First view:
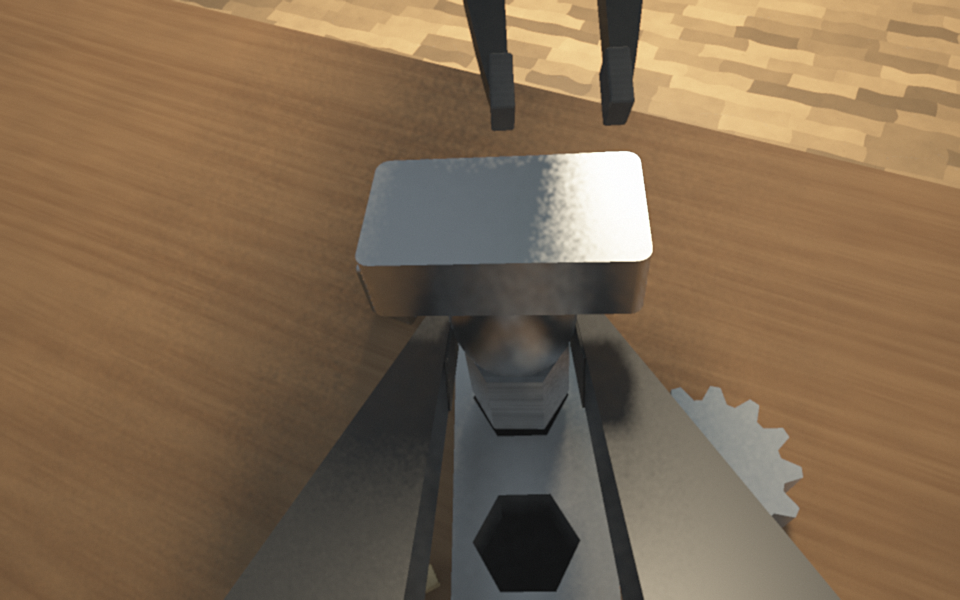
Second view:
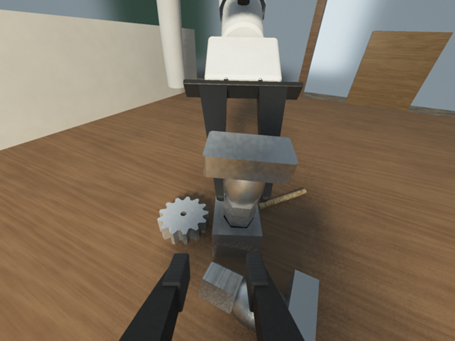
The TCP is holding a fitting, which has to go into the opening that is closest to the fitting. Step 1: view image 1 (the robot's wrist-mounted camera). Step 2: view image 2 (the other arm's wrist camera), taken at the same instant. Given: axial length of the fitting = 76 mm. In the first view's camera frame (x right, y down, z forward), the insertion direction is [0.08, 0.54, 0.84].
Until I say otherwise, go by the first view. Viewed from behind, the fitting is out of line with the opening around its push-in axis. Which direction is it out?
Clockwise
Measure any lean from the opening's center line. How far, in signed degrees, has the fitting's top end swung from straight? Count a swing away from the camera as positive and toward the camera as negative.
+6°
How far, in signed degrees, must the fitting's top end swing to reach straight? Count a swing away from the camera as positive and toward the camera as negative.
-6°
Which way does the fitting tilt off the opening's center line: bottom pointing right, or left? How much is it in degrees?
Right, 1°
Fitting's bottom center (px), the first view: [520, 392]
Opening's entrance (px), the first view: [520, 396]
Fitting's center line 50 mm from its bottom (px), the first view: [510, 286]
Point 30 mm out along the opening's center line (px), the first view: [518, 349]
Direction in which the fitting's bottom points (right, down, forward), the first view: [0.10, 0.62, 0.78]
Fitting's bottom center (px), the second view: [238, 215]
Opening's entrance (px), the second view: [238, 217]
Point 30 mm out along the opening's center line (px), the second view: [241, 192]
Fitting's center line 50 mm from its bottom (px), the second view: [245, 175]
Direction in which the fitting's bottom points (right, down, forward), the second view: [-0.05, 0.75, 0.66]
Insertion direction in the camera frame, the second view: [-0.03, 0.81, 0.58]
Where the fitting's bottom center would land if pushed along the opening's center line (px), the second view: [238, 217]
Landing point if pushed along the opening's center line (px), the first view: [520, 396]
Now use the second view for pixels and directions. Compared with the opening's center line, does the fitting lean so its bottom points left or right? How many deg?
Left, 2°
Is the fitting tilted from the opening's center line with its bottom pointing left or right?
Left
